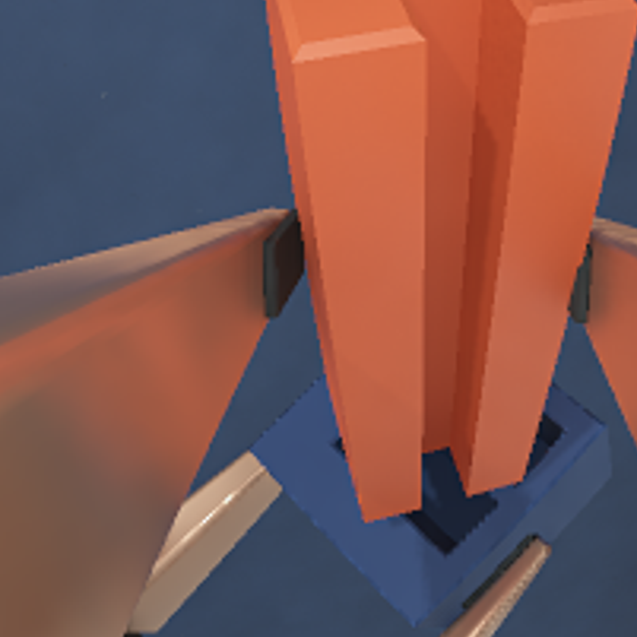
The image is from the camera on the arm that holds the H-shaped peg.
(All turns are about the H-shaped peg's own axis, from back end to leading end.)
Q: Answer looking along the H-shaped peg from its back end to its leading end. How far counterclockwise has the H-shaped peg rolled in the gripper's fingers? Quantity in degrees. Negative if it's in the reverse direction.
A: 17

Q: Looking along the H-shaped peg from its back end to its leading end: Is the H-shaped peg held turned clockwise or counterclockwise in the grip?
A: Counterclockwise

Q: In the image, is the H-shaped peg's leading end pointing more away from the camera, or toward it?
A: Away

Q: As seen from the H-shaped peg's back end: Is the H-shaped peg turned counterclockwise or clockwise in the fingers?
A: Counterclockwise
